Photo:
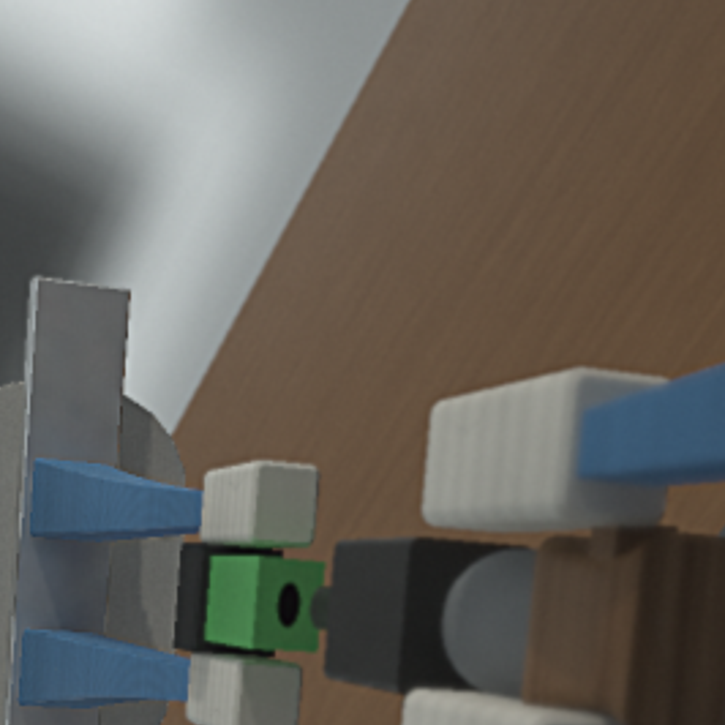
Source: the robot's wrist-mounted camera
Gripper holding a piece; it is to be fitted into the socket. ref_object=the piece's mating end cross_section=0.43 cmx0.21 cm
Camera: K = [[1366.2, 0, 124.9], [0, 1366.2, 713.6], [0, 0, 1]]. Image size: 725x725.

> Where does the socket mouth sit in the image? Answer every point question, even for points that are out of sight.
(288, 605)
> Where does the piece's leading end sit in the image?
(319, 607)
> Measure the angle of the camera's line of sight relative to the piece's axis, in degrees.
22°
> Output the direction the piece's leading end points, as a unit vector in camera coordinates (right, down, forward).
[-0.25, -0.11, 0.96]
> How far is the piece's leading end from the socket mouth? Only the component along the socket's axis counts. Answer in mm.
8.3 mm
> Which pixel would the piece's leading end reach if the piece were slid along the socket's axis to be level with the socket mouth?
(288, 605)
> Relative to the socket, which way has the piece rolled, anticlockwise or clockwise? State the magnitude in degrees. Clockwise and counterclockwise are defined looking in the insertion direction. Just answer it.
0°
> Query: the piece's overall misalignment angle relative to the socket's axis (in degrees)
0°
